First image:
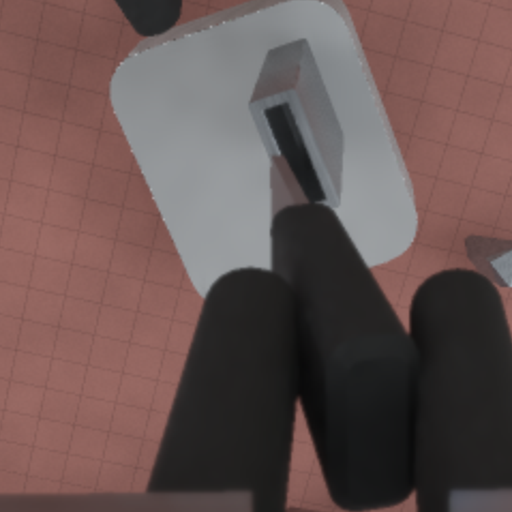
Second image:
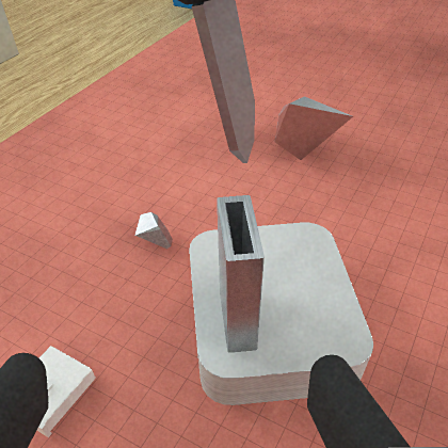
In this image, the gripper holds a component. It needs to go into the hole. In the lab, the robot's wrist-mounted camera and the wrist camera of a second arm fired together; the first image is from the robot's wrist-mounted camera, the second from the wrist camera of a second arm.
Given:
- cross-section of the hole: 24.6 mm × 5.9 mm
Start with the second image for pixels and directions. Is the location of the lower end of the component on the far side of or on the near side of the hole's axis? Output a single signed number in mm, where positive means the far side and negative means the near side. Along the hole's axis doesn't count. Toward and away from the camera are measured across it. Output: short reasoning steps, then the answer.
The second image: leading end at x=248, y=151, hole at x=239, y=225
The first image: leading end at x=273, y=196, hole at x=295, y=156
Let g be the gap along the axis, d the offset away from the second image's camera, and s the offset to the right in the second image
s ≈ 2.3 mm
In the second image it looks 19.5 mm out along the axis: 0.75 g + 0.66 d - 0.01 s = 19.5
In the first image it looks 8.7 mm out along the axis: 0.34 g + 0.87 d + 0.35 s = 8.7
Solving: g = 27.5 mm, d = -1.7 mm
So: -1.7
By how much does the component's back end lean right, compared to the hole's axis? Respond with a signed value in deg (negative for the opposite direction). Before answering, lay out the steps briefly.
Leading end at x=248, y=151
30 mm back along its center line: x=222, y=35
If it were straight, that would be at x=252, y=29
The difference has a component of 30.1 px left
At about 4.64 px/mm, that's 30.1 / 4.64 = 6.5 mm
Its back end leans asin(6.5 / 30) = 13° that way, so its leading end points right
So: -13
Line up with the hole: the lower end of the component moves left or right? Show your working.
Leading end at x=248, y=151, hole at x=239, y=225
Gap along the axis ≈ 27.5 mm
Pushed straight in, it lands at x=246, y=229
Its miss has a component of 7.4 px right
Scale that way ≈ 3.2 px/mm
Offset = 7.4 / 3.2 = 2.3 mm
So: left
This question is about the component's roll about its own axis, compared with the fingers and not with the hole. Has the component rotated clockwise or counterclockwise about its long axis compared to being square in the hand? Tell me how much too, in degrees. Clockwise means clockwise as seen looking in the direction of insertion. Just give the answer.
counterclockwise, 1°
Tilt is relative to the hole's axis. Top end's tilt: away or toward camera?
toward
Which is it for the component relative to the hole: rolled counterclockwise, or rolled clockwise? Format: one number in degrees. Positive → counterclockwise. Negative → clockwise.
-20
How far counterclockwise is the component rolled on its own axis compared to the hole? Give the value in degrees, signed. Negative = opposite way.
-20
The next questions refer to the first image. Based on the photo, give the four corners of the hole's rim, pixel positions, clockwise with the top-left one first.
x=263, y=111, x=287, y=102, x=326, y=199, x=302, y=207
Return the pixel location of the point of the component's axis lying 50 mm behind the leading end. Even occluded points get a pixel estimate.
x=313, y=287
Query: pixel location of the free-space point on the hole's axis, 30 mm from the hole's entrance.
x=285, y=206
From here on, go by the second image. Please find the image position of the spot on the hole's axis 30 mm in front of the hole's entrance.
x=240, y=139
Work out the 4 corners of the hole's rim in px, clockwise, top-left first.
x=225, y=202, x=243, y=200, x=254, y=252, x=234, y=254
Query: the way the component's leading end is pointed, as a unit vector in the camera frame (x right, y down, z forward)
[0.25, 0.61, 0.75]
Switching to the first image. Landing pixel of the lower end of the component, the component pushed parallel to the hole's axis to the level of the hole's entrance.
x=283, y=150
